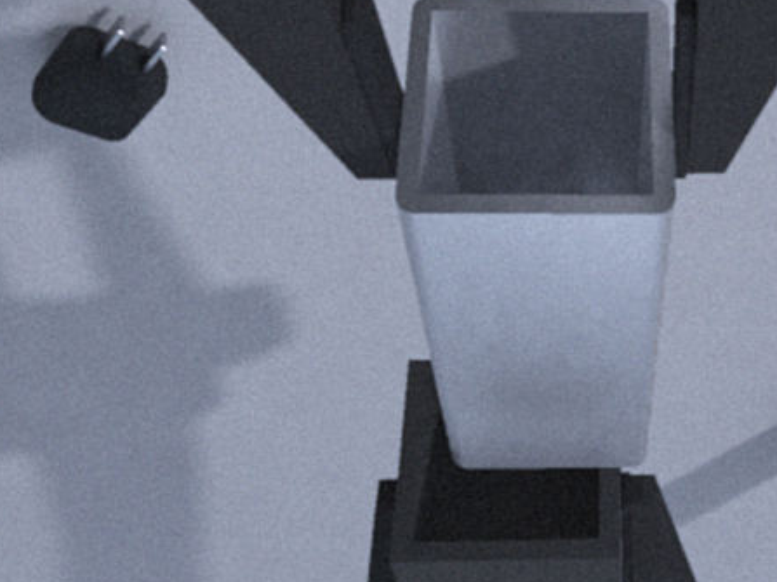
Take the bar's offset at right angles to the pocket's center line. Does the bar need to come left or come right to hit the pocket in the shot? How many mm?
Left, 8.7 mm
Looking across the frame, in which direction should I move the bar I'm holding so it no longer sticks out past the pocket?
To the left.
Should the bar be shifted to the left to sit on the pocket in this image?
Yes
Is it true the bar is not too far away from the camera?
No
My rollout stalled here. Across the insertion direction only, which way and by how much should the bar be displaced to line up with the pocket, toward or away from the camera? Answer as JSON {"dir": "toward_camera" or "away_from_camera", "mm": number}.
{"dir": "toward_camera", "mm": 2.0}
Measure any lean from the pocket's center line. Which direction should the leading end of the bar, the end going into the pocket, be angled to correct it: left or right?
right
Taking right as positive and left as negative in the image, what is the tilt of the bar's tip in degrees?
-2°
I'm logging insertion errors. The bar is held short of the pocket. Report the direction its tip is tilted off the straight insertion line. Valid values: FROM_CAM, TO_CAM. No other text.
FROM_CAM
